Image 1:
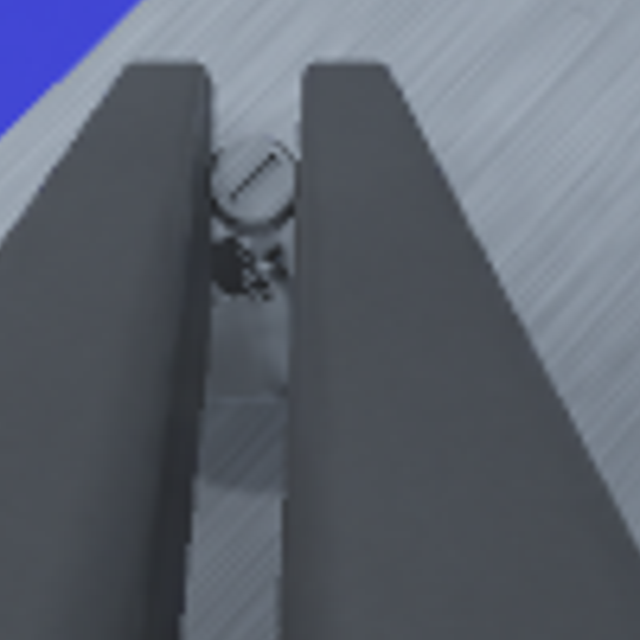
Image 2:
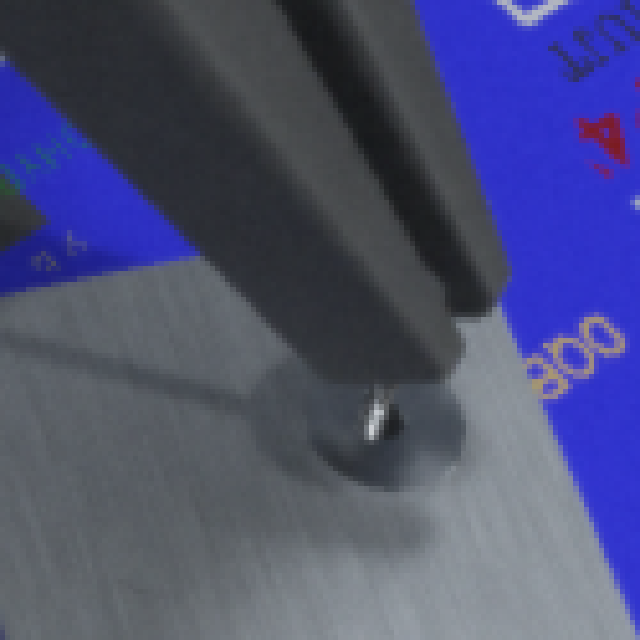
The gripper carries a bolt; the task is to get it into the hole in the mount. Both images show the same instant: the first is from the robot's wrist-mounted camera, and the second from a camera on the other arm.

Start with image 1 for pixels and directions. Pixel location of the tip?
(266, 280)
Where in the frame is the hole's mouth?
(240, 264)
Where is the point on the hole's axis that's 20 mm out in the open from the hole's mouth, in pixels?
(240, 199)
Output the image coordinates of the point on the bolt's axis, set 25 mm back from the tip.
(254, 186)
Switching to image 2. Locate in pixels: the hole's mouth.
(385, 420)
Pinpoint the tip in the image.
(368, 427)
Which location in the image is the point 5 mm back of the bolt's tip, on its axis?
(377, 402)
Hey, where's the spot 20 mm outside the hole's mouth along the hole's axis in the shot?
(413, 318)
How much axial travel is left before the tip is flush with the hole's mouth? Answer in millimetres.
0.2 mm
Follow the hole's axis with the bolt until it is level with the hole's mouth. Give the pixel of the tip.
(368, 428)
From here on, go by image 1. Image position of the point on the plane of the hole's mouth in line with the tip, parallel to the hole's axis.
(266, 280)
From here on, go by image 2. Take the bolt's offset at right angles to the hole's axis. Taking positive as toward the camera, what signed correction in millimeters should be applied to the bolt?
-1.5 mm
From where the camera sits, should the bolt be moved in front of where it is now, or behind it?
behind
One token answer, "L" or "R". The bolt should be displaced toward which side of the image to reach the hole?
R
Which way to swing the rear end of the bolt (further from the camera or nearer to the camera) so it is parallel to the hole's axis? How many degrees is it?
Nearer, 2°
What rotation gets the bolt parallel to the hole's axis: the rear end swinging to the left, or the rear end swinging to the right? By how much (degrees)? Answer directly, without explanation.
Left, 2°
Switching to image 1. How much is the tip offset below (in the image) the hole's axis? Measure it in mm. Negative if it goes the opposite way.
+1.1
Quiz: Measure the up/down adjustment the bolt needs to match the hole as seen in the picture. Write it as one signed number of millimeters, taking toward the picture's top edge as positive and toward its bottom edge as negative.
+1.1 mm
